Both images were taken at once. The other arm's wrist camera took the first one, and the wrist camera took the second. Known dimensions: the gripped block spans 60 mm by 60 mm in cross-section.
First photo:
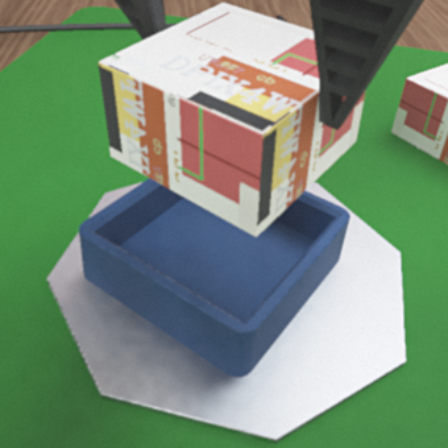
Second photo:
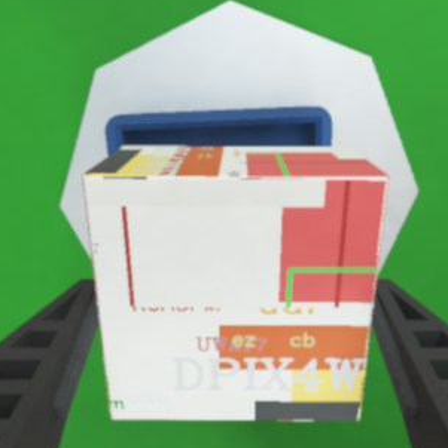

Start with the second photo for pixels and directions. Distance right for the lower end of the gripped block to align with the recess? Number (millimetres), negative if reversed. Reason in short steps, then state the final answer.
Leading end at (236, 250), recess at (223, 221)
Gap along the axis ≈ 34.2 mm
Pushed straight in, it lands at (235, 222)
Its miss has a component of 12.8 px right
Scale that way ≈ 2.78 px/mm
Offset = 12.8 / 2.78 = 4.6 mm
Answer: -4.6
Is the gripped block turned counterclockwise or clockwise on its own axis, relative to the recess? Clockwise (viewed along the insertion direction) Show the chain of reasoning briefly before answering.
Across its leading end, its midline runs from (135, 249) to (337, 250)
Matched to the recess, that would run from (135, 254) to (337, 246)
So it's rolled about 3° clockwise
Answer: Clockwise
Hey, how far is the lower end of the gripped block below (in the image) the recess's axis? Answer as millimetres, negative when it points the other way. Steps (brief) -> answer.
Leading end at (236, 250), recess at (223, 221)
Gap along the axis ≈ 34.2 mm
Pushed straight in, it lands at (235, 222)
Its miss has a component of 0.4 px down in the image
Scale that way ≈ 2.69 px/mm
Offset = 0.4 / 2.69 = 0.1 mm
Answer: 0.1
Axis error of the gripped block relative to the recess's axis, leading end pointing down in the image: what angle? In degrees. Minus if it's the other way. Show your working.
Leading end at (236, 250)
30 mm back along its center line: (235, 298)
If it were straight, that would be at (236, 289)
The difference has a component of 9.4 px down in the image
At about 4.05 px/mm, that's 9.4 / 4.05 = 2.3 mm
Its rear end leans asin(2.3 / 30) = 4° that way, so its leading end points up in the image
Answer: -4
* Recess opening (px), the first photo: (219, 220)
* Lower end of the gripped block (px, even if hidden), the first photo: (236, 150)
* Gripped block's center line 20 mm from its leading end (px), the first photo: (237, 100)
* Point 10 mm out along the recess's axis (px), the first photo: (221, 199)
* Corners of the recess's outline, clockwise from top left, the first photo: (93, 227), (203, 151), (337, 213), (243, 318)
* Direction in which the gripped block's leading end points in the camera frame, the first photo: [-0.01, 0.80, 0.61]
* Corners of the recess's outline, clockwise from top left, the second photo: (120, 130), (316, 122), (315, 303), (140, 310)
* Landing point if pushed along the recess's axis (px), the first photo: (229, 225)
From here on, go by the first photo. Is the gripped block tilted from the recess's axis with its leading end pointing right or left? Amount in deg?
3° right
